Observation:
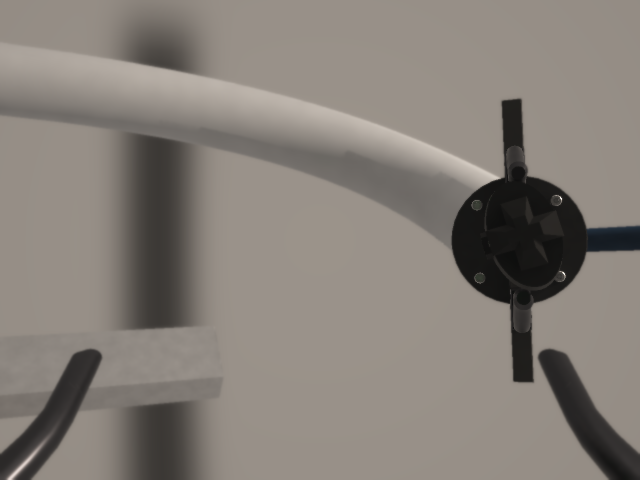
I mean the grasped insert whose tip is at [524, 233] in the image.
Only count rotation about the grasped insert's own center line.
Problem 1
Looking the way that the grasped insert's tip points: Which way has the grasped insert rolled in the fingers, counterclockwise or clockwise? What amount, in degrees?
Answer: Clockwise, 15°
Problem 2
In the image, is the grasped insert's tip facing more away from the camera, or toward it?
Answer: Toward
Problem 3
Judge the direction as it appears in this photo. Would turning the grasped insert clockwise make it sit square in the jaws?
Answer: Yes
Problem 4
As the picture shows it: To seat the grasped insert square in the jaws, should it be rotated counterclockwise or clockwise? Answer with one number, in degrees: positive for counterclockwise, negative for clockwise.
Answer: -15
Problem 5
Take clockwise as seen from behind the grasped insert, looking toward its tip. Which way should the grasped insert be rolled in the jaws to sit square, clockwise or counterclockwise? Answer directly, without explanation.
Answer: Counterclockwise
